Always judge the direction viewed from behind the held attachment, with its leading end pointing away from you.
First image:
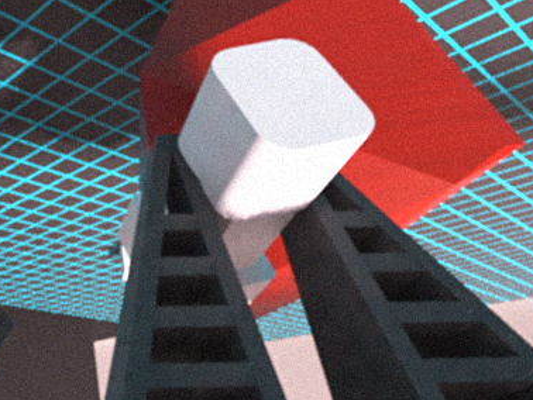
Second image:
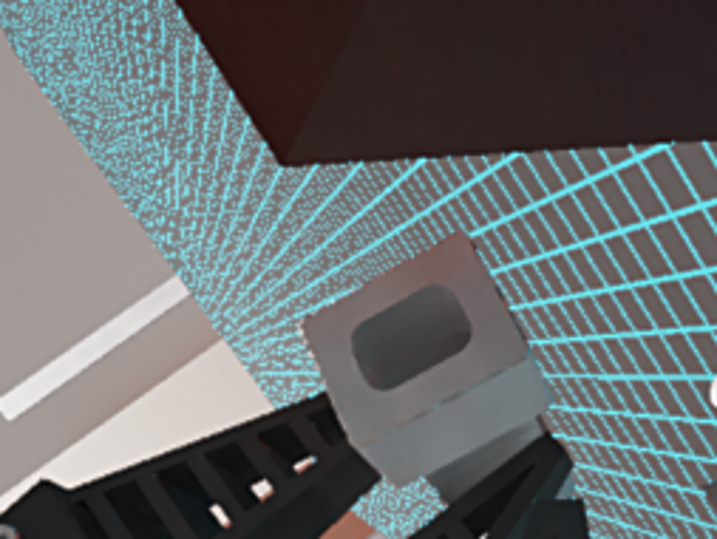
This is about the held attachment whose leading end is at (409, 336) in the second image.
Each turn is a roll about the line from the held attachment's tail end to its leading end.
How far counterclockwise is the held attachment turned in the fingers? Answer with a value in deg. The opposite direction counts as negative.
13
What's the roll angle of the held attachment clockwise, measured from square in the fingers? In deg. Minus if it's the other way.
-13
